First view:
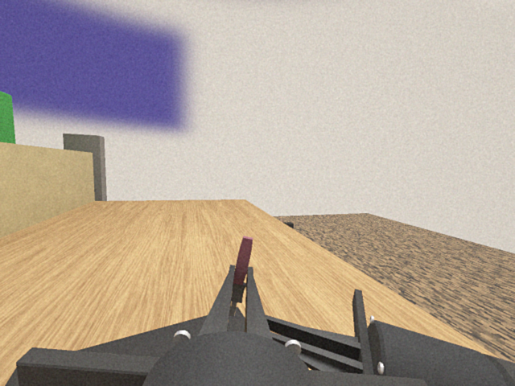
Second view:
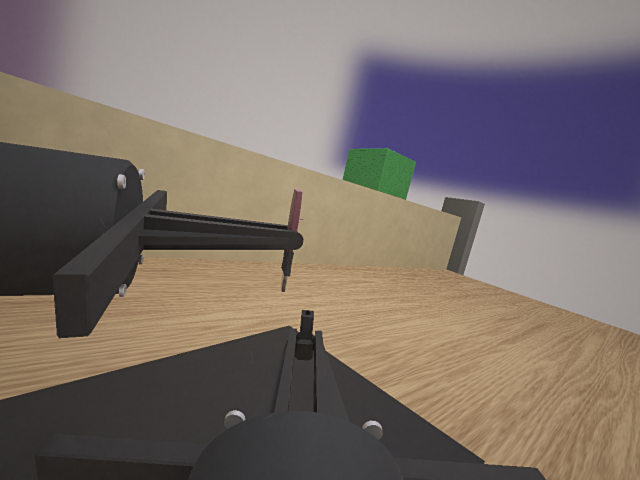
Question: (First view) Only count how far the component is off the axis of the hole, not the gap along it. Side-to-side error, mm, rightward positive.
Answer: -18 mm

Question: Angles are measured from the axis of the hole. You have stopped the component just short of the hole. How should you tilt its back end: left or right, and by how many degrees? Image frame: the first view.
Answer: Left, 12°

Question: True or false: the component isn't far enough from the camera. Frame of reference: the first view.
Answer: True
